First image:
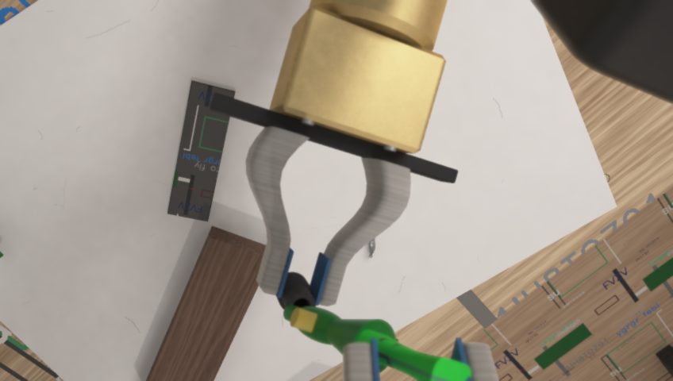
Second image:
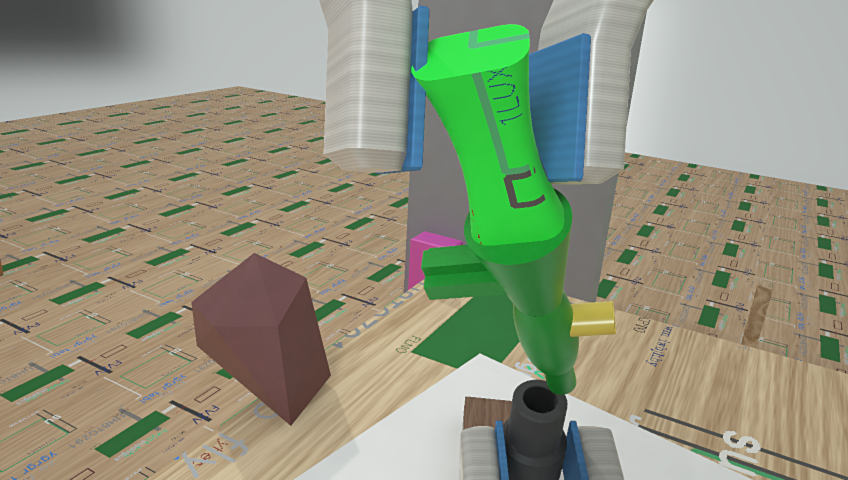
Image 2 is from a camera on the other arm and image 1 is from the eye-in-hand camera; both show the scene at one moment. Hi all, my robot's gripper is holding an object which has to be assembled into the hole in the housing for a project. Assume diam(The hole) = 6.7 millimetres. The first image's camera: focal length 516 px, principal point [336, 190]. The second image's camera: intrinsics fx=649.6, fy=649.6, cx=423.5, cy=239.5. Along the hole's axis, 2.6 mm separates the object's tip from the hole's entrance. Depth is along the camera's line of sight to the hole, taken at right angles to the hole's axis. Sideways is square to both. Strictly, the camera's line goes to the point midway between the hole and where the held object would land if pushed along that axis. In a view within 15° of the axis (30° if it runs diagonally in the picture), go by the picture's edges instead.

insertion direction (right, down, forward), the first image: [-0.25, -0.13, 0.96]
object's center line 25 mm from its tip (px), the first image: [326, 327]
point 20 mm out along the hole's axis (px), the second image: [552, 328]
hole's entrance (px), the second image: [540, 399]
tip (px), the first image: [289, 312]
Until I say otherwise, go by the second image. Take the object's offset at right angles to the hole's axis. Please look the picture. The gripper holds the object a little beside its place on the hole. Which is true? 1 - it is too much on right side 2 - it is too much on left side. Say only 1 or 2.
1
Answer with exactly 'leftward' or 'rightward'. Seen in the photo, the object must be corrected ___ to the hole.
leftward
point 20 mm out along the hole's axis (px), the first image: [312, 327]
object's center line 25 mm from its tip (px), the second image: [543, 315]
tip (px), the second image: [562, 382]
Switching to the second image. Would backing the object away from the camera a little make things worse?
Yes
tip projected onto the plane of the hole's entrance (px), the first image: [288, 310]
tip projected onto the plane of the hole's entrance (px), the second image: [560, 390]
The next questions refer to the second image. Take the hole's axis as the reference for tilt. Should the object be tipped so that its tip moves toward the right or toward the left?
Its tip should move toward the left.
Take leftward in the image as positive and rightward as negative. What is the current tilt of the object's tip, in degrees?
-13°
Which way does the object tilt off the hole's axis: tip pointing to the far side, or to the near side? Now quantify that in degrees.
17° to the far side
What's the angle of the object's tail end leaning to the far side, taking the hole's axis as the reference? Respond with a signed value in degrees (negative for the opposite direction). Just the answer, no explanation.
-17
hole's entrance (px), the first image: [301, 307]
